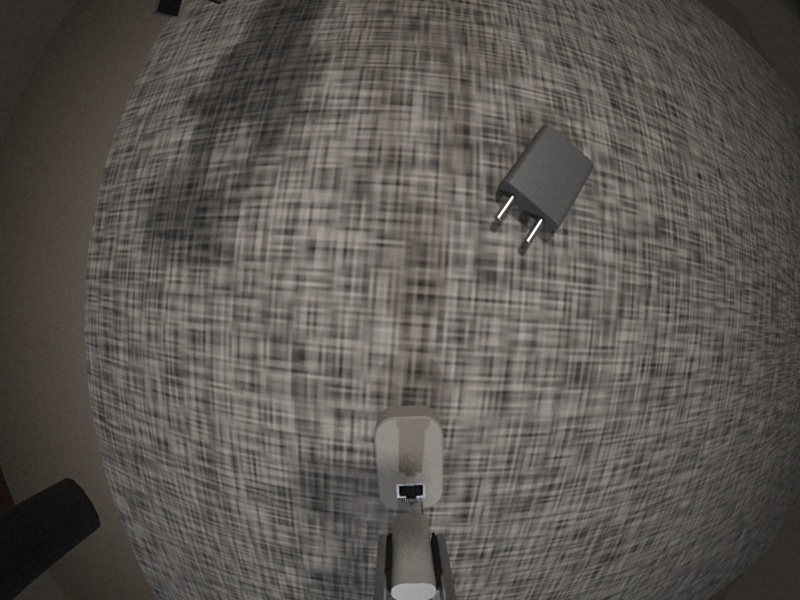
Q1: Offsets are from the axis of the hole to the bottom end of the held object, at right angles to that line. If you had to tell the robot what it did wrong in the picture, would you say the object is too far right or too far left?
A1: I'd say it's too far left.

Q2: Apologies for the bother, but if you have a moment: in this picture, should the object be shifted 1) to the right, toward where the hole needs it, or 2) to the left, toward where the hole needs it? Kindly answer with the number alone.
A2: 1
